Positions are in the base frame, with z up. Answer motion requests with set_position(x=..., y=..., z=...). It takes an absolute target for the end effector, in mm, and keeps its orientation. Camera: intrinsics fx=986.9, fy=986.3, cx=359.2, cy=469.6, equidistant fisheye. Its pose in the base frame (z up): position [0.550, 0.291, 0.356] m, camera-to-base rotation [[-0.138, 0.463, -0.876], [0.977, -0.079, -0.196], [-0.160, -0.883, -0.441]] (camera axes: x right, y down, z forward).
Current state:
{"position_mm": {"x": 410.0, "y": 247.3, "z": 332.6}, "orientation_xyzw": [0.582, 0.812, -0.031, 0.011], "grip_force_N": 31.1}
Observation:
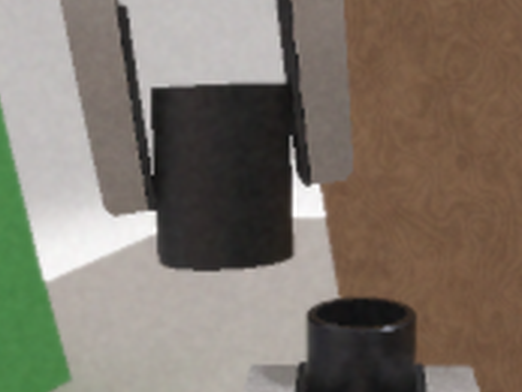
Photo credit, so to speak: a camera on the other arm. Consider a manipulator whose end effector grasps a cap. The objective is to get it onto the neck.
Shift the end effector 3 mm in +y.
set_position(x=410.0, y=250.3, z=332.6)
